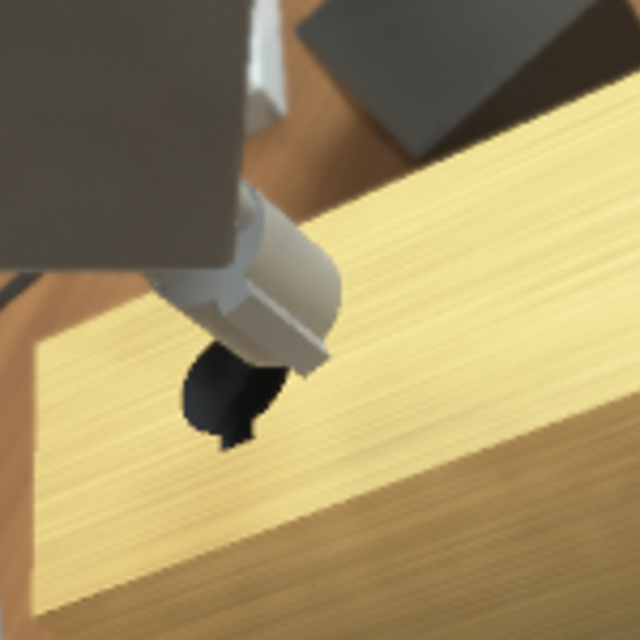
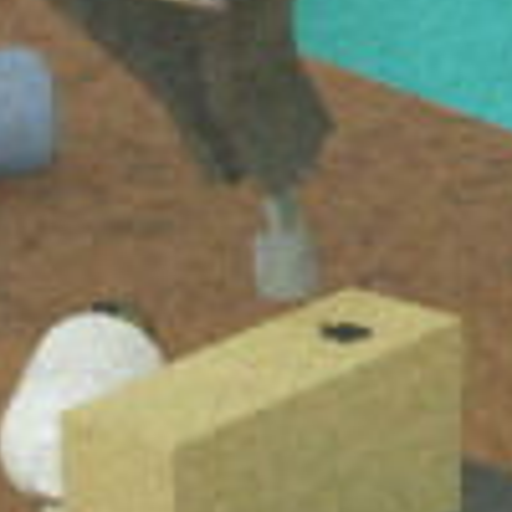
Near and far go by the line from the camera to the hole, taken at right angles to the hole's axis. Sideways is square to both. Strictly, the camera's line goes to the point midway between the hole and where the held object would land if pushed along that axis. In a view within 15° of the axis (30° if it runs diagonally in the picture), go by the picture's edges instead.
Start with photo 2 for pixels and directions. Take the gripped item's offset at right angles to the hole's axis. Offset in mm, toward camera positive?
4 mm
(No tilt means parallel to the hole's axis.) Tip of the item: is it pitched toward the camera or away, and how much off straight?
Toward, 7°
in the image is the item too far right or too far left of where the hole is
too far left
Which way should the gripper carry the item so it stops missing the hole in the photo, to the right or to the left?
It should carry it to the right.
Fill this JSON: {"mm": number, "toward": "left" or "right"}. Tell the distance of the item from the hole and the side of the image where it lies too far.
{"mm": 8, "toward": "left"}
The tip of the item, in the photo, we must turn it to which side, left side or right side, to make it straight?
left
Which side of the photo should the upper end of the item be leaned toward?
The right.
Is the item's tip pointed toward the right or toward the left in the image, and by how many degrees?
Toward the right, 8°
